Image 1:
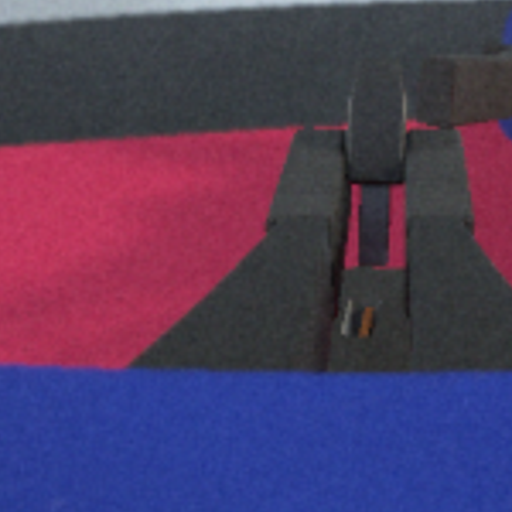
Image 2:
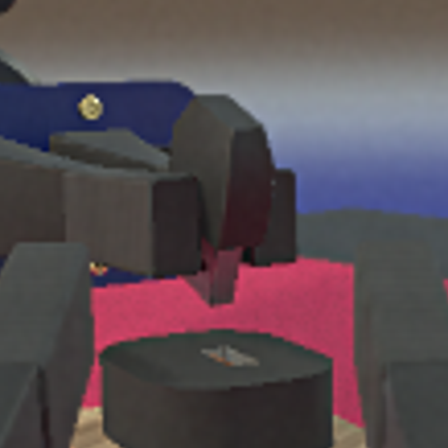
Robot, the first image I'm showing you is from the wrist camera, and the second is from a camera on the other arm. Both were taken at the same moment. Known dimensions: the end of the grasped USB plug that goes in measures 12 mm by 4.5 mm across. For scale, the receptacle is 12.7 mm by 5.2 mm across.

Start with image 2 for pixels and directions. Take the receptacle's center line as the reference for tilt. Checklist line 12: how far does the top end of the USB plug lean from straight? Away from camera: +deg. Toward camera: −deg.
-20°

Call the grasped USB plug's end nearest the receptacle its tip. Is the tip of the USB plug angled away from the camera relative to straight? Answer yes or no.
yes

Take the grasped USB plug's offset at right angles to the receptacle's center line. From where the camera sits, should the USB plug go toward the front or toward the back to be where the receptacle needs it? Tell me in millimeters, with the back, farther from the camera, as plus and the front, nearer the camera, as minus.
-2 mm

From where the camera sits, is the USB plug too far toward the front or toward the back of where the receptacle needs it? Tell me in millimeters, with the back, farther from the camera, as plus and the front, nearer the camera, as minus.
+2 mm

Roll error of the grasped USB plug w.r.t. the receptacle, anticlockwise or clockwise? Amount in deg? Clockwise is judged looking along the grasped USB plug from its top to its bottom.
anticlockwise, 4°

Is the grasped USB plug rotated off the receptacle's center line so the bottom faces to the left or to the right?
left

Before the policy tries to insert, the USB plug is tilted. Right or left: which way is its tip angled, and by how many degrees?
Left, 8 degrees

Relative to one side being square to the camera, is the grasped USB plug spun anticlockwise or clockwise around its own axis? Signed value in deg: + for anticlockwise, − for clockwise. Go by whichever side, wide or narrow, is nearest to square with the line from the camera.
31

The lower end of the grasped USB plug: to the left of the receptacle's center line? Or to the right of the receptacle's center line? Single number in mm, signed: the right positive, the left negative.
-4
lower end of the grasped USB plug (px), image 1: (373, 263)
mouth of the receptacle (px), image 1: (360, 316)
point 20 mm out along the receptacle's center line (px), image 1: (357, 201)
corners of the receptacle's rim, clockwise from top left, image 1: (349, 297), (380, 298), (373, 336), (340, 335)
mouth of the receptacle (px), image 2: (229, 356)
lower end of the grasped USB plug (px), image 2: (204, 287)
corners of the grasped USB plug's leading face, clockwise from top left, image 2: (175, 271), (199, 267), (234, 304), (209, 308)
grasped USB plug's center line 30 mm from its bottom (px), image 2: (228, 116)
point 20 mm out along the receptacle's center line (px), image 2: (226, 233)
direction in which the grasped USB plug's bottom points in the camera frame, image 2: [-0.14, 0.85, 0.50]
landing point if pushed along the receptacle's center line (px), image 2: (206, 354)
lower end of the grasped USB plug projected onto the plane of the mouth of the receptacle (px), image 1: (374, 326)

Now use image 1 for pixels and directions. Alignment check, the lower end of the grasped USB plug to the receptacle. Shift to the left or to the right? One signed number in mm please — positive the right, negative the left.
-2

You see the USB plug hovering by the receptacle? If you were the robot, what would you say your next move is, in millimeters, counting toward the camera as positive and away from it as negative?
-3 mm
